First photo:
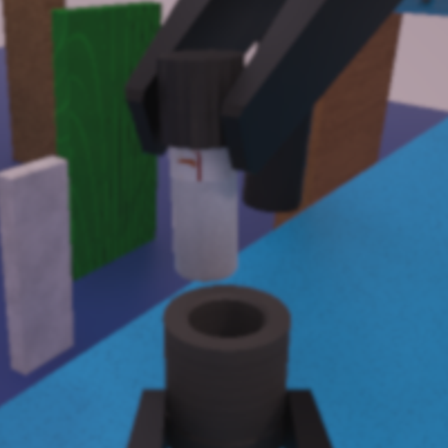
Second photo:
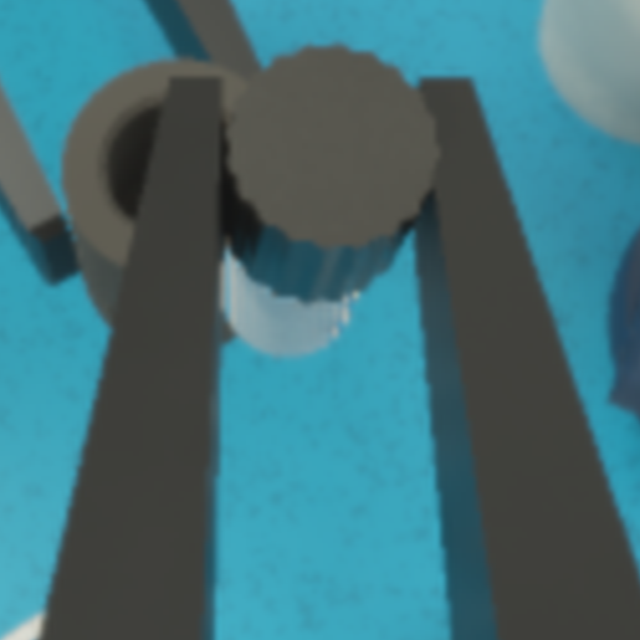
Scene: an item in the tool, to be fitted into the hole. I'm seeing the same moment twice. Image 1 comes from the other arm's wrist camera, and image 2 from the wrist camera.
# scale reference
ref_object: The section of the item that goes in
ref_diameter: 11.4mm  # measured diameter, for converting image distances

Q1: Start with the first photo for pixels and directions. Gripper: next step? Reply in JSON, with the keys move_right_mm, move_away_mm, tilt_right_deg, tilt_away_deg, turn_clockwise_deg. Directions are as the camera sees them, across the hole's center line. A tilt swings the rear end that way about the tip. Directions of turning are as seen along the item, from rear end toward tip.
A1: {"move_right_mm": 3.5, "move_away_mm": -14.9, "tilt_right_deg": 1, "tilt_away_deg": -3, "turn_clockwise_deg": 0}
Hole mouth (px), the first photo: (226, 314)
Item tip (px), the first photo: (206, 270)
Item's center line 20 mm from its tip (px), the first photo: (203, 161)
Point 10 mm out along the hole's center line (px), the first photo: (227, 259)
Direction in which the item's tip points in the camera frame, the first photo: [0.03, 0.92, 0.40]
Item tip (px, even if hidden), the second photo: (285, 291)
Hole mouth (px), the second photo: (175, 163)
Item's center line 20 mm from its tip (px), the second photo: (308, 221)
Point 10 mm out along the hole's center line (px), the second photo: (172, 120)
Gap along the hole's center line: 0.5 mm
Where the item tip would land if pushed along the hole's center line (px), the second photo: (285, 293)
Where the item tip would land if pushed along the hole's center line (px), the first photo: (206, 272)
